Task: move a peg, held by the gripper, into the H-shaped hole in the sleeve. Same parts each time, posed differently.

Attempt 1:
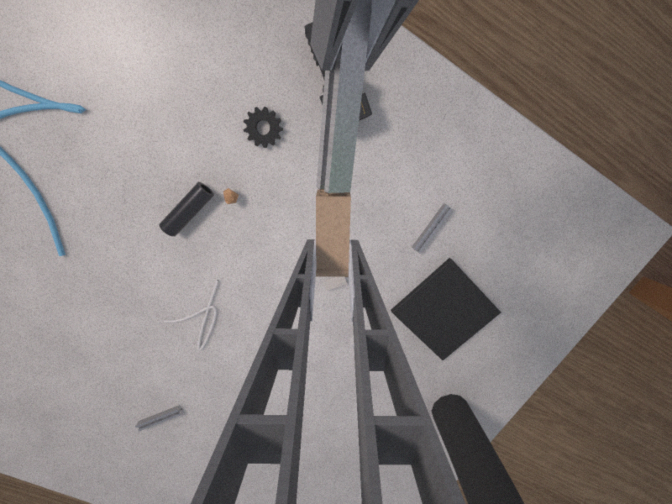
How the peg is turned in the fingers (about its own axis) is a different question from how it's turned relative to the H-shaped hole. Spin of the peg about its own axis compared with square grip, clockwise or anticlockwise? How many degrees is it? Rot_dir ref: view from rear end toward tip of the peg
Anticlockwise, 2°
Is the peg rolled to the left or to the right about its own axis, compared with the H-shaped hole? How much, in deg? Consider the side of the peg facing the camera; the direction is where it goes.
Right, 31°
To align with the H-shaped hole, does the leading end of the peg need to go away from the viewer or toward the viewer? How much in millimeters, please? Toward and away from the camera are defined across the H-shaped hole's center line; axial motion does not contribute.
Away, 2 mm
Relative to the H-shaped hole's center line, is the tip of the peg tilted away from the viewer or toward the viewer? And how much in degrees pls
0°

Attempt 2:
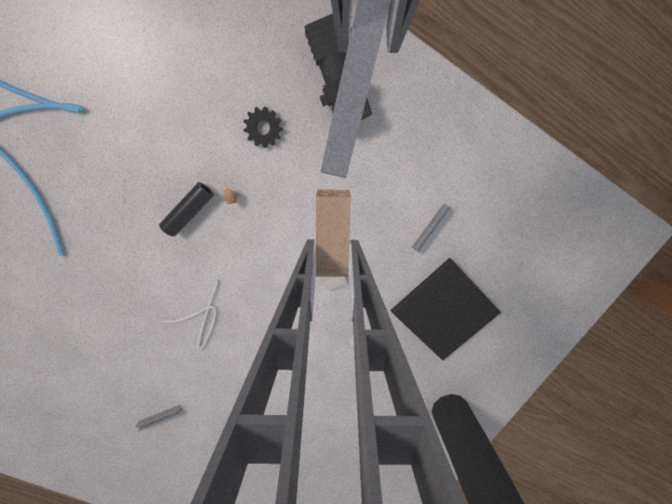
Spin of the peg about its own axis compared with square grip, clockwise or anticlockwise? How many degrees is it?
0°
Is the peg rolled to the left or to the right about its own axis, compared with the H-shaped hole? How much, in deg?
0°
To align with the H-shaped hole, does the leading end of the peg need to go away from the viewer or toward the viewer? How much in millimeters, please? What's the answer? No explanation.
Away, 4 mm
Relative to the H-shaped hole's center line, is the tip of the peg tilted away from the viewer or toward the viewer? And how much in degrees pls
0°

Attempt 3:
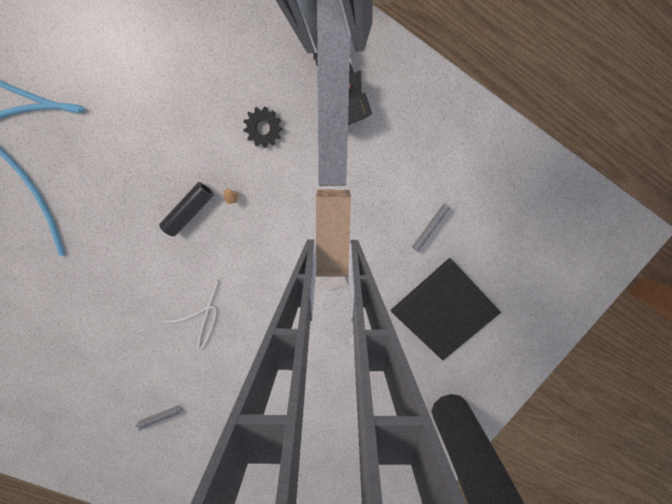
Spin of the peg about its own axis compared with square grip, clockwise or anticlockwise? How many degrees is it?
Anticlockwise, 23°
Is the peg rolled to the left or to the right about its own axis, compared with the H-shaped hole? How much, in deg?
Right, 2°
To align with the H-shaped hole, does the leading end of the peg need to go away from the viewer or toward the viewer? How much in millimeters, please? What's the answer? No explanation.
Away, 10 mm
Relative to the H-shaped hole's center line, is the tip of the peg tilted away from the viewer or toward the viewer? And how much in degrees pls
0°

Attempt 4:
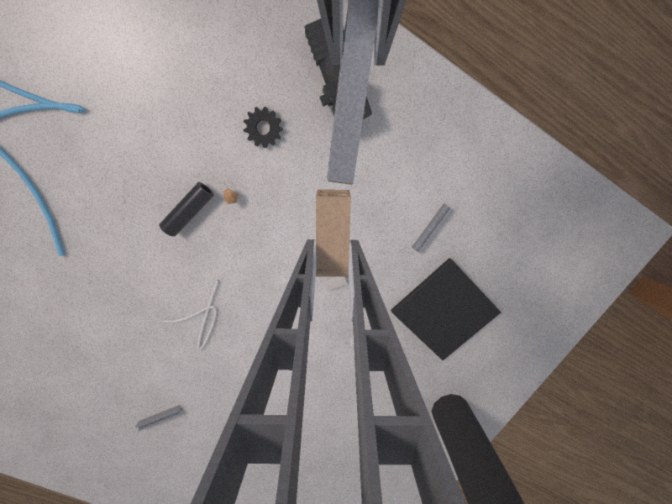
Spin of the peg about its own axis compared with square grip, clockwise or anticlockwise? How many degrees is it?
Anticlockwise, 6°
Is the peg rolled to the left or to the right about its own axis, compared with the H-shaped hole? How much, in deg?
Right, 3°
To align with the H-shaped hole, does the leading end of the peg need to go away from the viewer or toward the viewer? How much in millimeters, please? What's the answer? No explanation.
Away, 1 mm
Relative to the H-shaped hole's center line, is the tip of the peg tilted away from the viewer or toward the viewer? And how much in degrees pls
Toward, 4°

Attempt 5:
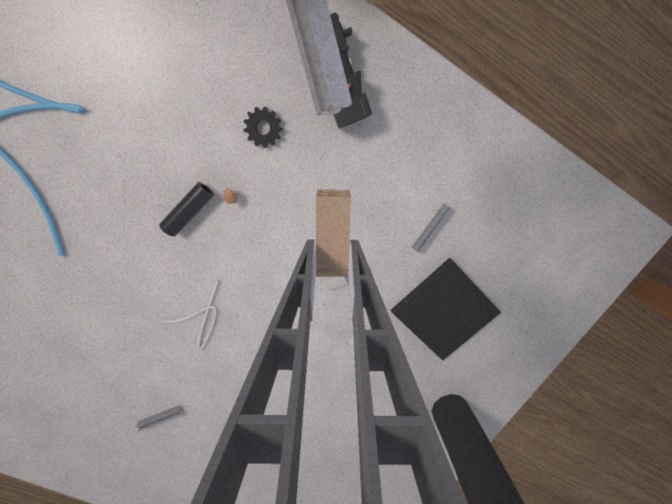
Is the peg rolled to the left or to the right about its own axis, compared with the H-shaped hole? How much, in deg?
Right, 40°
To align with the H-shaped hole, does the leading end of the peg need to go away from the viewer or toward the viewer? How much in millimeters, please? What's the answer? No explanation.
Toward, 3 mm
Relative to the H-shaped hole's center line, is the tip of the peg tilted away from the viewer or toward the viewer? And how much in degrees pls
Toward, 12°
